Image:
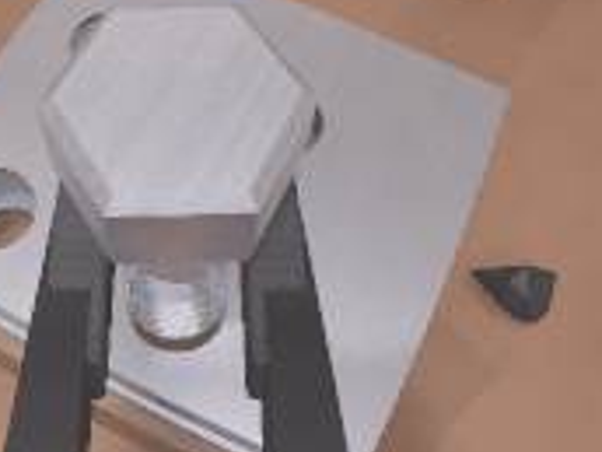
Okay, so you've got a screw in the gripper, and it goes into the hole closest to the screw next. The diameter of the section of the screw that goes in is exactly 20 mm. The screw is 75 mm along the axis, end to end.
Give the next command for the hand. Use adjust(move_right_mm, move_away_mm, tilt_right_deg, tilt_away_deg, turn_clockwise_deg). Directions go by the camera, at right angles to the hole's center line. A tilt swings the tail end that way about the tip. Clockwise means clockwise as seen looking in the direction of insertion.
adjust(0.0, 0.1, 0, 0, 0)
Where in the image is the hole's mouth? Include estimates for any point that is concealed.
(176, 305)
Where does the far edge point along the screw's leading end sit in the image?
(177, 254)
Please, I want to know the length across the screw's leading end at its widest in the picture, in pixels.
88 px
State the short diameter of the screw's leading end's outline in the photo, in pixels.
82 px
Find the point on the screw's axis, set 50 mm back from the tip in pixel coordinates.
(177, 185)
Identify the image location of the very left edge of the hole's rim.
(127, 305)
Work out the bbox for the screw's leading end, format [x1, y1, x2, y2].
[133, 255, 221, 337]
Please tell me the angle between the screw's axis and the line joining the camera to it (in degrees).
19.2 degrees
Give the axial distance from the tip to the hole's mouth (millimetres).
7 mm
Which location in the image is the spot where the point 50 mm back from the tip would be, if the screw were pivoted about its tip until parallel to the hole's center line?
(177, 186)
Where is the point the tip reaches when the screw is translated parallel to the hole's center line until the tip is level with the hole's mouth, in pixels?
(176, 306)
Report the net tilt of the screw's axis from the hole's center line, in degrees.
0.1 degrees
